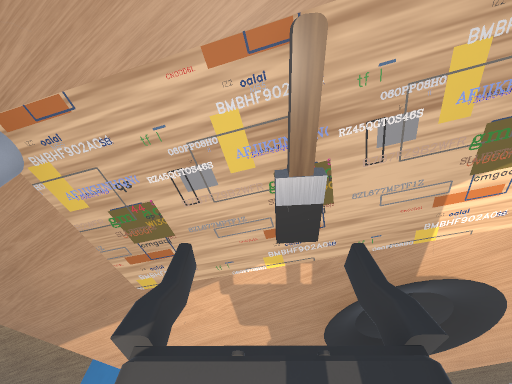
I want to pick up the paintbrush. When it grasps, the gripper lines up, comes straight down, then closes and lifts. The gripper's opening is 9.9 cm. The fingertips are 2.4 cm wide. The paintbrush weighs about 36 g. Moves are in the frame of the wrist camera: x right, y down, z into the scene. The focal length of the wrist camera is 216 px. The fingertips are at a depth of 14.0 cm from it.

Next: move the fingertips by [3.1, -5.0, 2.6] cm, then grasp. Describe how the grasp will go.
It's held firmly, and lifts cleanly.

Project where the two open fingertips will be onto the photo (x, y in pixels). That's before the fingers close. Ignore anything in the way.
[244, 180] and [374, 180]

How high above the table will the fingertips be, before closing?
1.0 cm

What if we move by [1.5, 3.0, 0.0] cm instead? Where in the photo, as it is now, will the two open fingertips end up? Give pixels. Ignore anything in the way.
[216, 302] and [370, 301]

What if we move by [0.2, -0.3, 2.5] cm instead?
[206, 242] and [336, 242]

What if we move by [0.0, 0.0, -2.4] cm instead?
[181, 269] and [367, 269]

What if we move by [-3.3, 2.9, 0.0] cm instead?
[142, 301] and [295, 300]

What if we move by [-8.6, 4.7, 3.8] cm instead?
[102, 299] and [223, 299]

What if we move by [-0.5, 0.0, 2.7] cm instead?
[197, 245] and [326, 245]

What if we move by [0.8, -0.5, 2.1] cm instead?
[212, 241] and [345, 241]

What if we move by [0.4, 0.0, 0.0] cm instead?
[200, 255] and [354, 255]
